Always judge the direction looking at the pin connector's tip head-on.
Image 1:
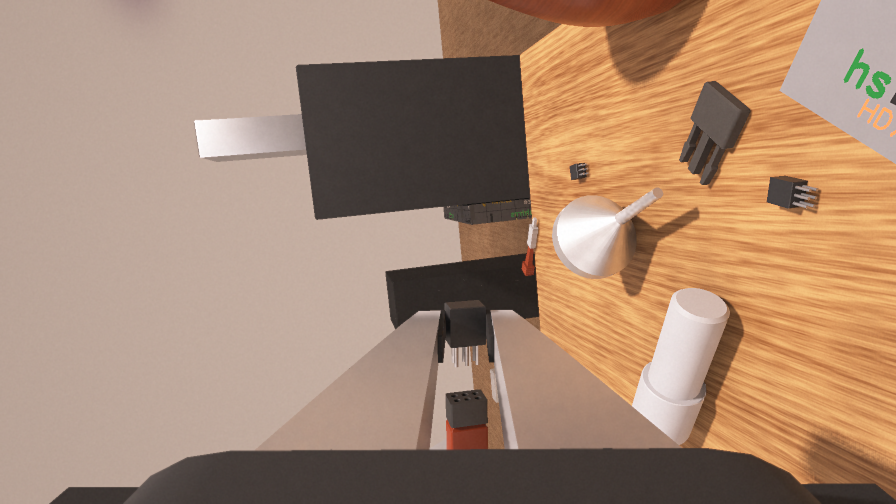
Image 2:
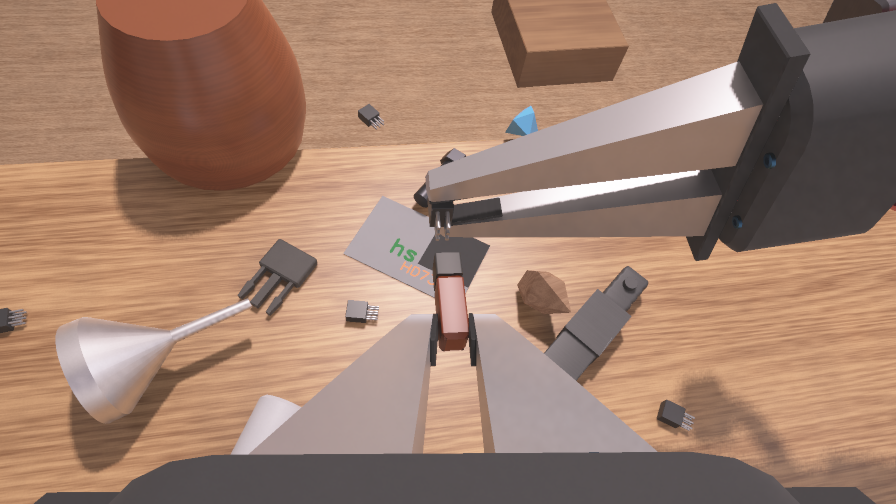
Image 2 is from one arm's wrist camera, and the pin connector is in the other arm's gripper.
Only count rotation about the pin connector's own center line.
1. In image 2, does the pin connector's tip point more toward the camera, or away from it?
Toward

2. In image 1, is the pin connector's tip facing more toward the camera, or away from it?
Away

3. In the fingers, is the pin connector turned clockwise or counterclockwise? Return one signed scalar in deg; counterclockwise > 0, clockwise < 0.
-14
